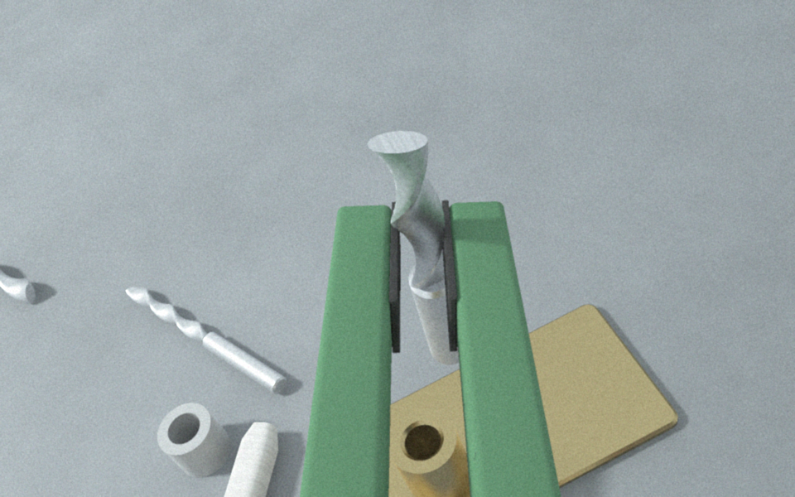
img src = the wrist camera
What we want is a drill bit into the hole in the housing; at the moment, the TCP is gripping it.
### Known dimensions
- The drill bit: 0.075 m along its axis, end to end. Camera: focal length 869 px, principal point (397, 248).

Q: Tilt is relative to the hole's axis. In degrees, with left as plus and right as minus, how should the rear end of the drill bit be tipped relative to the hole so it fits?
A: +2°
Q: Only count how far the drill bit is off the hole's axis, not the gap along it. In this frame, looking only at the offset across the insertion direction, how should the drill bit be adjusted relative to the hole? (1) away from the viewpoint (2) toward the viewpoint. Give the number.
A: 1
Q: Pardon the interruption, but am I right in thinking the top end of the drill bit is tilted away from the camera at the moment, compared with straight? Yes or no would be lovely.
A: No
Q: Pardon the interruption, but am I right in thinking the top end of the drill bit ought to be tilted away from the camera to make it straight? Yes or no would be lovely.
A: Yes
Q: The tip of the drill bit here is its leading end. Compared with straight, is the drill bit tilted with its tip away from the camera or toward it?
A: It's tilted with its tip away from the camera.
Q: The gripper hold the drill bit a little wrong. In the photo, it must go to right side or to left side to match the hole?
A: Left side
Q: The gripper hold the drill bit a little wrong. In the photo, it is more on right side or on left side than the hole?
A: Right side
